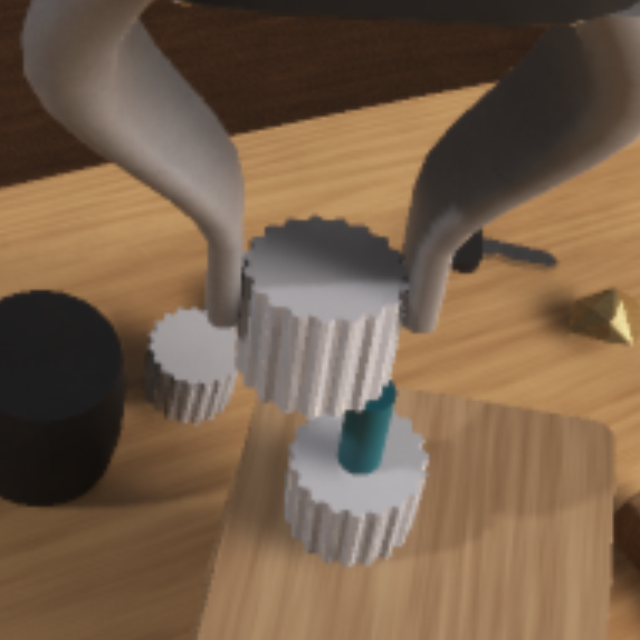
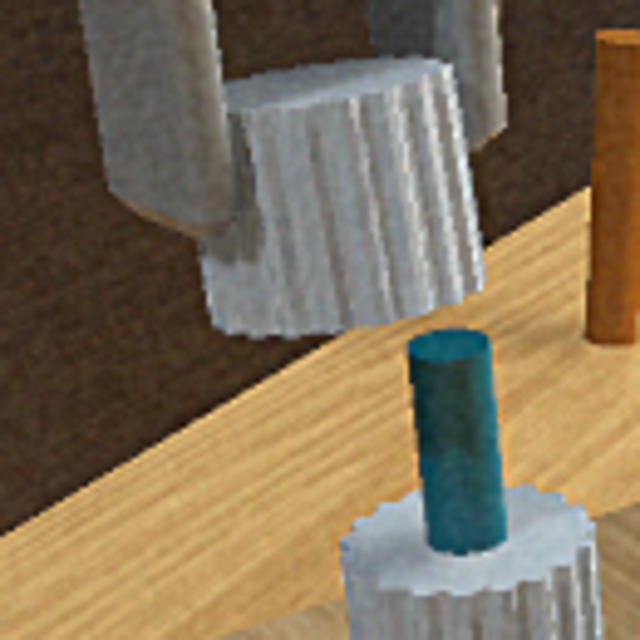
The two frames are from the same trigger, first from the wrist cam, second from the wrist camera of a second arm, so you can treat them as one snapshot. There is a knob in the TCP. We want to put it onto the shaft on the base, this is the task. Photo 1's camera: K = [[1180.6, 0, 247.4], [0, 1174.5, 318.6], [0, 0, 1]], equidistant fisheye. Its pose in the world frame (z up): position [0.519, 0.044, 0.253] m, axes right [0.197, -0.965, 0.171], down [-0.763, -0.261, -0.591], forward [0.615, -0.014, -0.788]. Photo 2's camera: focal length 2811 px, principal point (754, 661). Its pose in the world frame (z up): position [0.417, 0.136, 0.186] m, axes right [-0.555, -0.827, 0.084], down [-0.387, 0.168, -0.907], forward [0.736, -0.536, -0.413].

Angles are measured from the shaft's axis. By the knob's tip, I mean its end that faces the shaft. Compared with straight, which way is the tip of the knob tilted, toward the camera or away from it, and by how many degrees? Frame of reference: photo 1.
Toward the camera, 9.7°
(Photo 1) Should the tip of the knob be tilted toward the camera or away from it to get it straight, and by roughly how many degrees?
Away from the camera, 9.7°
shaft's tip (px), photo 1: (372, 391)
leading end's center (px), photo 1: (312, 361)
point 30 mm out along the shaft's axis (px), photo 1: (396, 263)
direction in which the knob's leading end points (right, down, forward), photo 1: [-0.07, 0.74, 0.67]
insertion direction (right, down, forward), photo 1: [-0.03, 0.62, 0.78]
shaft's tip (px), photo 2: (448, 344)
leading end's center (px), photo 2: (350, 300)
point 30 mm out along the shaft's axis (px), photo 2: (415, 9)
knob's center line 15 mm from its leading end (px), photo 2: (318, 124)
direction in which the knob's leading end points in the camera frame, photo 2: [0.12, 0.93, 0.35]
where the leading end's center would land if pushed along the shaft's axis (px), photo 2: (359, 377)
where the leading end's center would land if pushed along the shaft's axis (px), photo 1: (309, 388)
